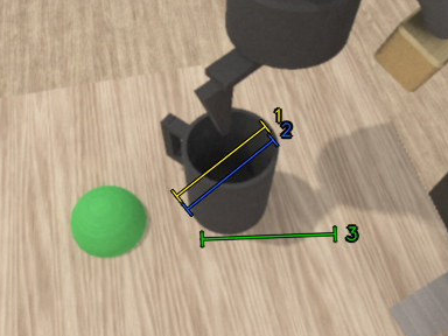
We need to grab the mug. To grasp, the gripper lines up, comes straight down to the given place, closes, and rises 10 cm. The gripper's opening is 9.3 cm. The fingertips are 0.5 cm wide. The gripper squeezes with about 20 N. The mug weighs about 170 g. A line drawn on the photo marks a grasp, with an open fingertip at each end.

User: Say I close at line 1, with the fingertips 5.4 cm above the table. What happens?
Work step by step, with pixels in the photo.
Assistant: Open fingertips: (176, 196) and (265, 126)
Way in: clear.
The fingers overlap it by 2.6 cm from their tips.
Width at the pads: 6.7 cm
Once gripped, the pads press on it about 10° from head-on.
Weight: about 170 g
Center of mass: (222, 174), 0.4 cm horizontally from the middle of where it's gripped
The pads can hold that.
Answer: It's held firmly, and lifts cleanly.
